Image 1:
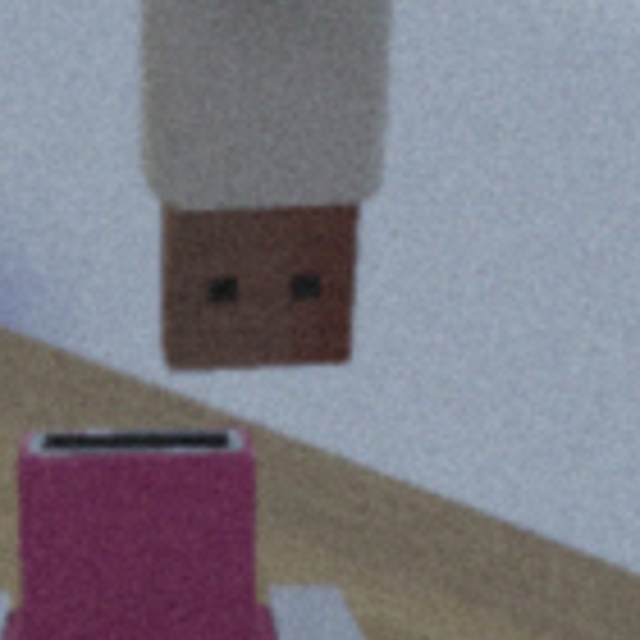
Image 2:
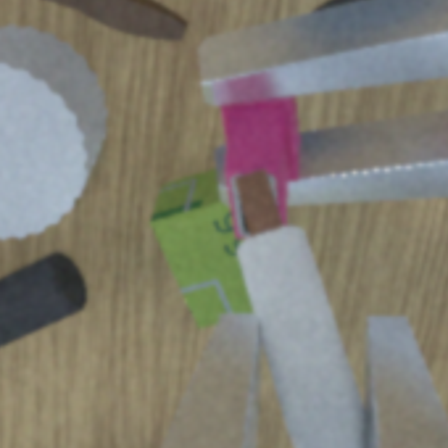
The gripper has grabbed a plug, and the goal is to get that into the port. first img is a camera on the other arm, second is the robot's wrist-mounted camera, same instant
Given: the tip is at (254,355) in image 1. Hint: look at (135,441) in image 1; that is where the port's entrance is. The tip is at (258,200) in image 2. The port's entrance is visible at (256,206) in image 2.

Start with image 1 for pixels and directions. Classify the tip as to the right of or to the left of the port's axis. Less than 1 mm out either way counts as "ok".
right

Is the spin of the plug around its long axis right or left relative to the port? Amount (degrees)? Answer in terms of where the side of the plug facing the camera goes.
right, 7°

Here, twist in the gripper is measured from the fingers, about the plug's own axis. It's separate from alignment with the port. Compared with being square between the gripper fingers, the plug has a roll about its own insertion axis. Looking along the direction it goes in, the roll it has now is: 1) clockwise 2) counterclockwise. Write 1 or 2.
2

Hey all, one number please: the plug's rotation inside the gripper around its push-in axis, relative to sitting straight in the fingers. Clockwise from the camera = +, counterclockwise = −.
-11°

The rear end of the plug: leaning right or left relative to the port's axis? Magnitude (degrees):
right, 1°

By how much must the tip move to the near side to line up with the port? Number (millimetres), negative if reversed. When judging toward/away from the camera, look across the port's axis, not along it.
-1.0

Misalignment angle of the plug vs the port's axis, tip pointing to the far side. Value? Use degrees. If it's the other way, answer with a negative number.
15
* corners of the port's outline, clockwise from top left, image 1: (43,435), (227,431), (231,448), (40,452)
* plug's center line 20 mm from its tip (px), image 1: (263,58)
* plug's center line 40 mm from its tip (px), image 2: (332,438)
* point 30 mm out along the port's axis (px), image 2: (245,376)
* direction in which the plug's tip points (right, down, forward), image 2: [-0.23, -0.74, 0.64]
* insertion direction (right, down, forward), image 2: [0.03, -0.78, 0.63]
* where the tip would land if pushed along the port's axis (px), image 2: (260,169)
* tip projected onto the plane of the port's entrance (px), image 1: (255,444)
